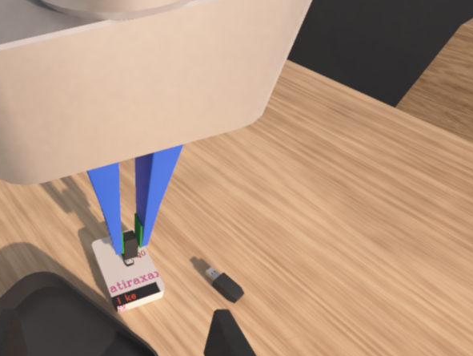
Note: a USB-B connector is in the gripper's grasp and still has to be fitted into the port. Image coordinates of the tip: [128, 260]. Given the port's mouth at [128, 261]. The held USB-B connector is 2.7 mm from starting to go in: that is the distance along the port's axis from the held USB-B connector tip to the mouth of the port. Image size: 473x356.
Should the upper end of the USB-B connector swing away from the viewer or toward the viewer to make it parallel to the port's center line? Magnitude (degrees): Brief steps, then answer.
If it were straight, the USB-B connector would be seen about 31° from end-on
It's seen about 34° from end-on
Its upper end leans 34 - 31 = 3° away from the viewer, so its tip points toward the viewer
Answer: toward, 3°
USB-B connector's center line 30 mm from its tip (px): [128, 241]
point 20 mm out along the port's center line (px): [128, 250]
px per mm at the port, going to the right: 1.0
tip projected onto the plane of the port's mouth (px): [128, 262]
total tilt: 3°
